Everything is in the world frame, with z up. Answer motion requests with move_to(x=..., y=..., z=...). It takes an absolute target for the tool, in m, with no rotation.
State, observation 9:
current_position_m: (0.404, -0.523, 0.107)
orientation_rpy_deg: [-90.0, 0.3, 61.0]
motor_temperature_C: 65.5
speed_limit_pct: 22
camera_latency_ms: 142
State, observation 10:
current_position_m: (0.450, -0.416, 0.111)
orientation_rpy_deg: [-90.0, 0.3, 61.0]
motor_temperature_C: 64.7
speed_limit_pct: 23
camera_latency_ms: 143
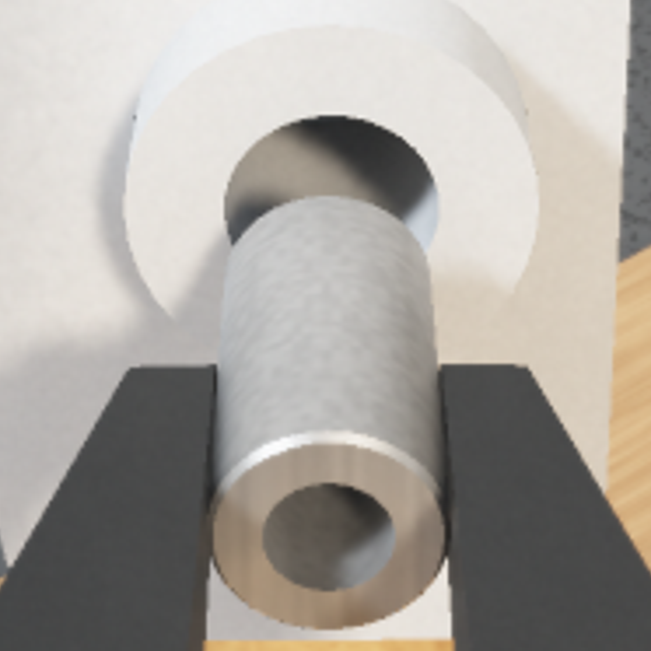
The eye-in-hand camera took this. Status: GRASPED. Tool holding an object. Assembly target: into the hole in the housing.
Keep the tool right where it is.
move_to(x=0.450, y=-0.416, z=0.111)
